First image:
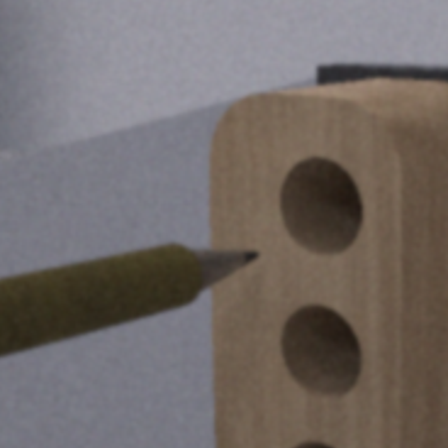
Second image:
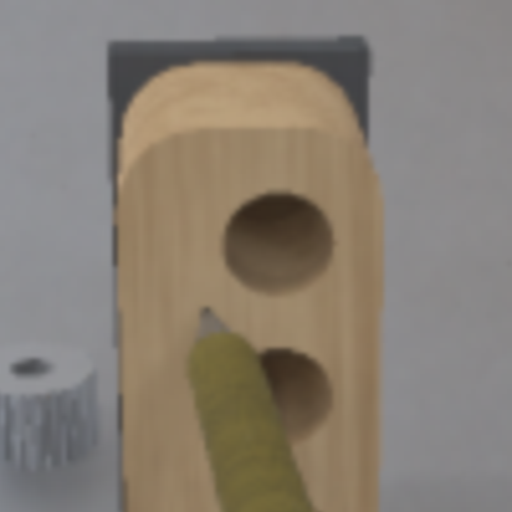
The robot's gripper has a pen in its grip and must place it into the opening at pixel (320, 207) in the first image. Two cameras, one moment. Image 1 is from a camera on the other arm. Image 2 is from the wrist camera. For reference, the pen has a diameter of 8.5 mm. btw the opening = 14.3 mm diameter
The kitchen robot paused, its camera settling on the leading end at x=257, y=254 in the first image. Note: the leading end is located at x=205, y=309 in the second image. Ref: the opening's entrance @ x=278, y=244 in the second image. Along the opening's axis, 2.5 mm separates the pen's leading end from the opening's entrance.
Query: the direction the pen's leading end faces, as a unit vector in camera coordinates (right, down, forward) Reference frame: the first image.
[0.50, 0.02, 0.86]
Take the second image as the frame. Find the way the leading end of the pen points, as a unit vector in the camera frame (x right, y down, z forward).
[-0.07, -0.22, 0.97]
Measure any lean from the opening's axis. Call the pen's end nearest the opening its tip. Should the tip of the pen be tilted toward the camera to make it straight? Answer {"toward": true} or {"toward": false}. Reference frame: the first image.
{"toward": true}
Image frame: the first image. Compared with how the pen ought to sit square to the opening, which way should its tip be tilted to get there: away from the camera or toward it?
Toward it
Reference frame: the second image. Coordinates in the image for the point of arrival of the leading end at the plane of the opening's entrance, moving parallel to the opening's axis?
x=205, y=301
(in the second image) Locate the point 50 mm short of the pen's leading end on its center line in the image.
x=257, y=481
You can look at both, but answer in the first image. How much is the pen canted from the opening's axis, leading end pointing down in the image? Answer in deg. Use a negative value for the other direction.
1.4
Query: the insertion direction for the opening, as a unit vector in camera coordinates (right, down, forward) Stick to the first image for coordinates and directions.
[0.57, -0.04, 0.82]
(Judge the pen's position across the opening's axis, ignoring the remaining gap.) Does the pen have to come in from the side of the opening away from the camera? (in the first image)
Yes
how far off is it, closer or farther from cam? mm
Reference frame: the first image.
farther, 12 mm
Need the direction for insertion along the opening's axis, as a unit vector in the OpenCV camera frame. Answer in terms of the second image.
[0.00, -0.28, 0.96]
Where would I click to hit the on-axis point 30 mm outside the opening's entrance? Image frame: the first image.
x=178, y=245
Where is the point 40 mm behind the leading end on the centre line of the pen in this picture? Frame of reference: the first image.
x=70, y=300
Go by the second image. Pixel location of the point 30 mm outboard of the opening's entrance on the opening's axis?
x=295, y=342
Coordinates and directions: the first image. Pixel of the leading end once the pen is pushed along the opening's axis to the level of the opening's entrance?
x=267, y=251
